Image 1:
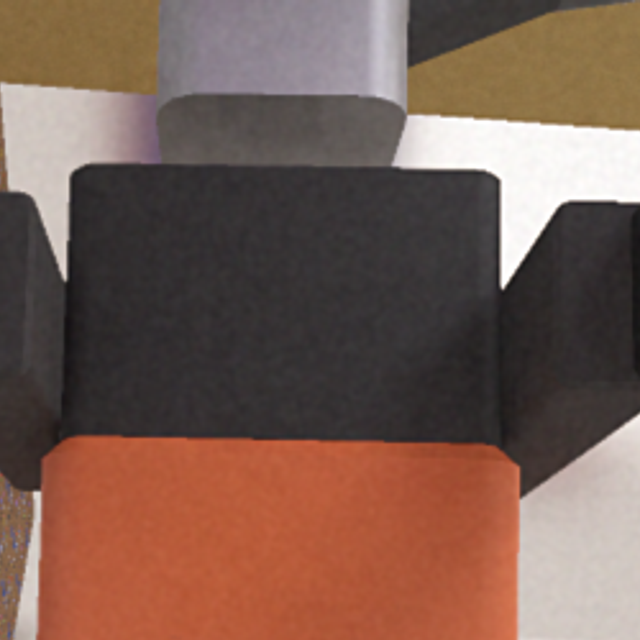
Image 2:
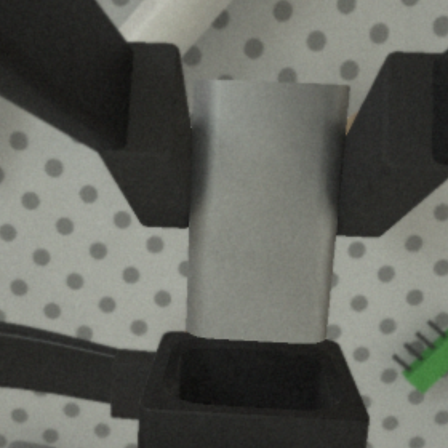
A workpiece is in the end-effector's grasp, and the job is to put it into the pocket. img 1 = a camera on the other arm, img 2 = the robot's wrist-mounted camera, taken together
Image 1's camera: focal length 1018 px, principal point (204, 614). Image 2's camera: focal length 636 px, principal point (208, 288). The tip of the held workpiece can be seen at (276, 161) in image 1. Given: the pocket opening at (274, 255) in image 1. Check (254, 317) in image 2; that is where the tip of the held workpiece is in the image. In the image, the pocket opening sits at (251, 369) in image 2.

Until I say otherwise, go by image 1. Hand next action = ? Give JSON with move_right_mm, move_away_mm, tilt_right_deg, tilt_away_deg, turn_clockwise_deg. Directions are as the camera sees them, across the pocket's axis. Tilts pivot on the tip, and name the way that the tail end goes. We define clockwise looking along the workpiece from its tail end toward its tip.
{"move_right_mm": 0.0, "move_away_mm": 0.0, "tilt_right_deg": 0, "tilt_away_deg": 0, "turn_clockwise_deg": 0}
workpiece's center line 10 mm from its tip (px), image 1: (278, 71)
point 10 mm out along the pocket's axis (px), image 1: (276, 164)
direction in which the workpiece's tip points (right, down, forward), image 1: [-0.02, 1.00, -0.07]
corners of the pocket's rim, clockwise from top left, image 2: (182, 338), (319, 345), (339, 407), (167, 397)
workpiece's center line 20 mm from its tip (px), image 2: (261, 212)
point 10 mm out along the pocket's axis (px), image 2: (254, 319)
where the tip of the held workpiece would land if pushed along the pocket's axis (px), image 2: (251, 369)
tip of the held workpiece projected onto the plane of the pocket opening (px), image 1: (274, 255)
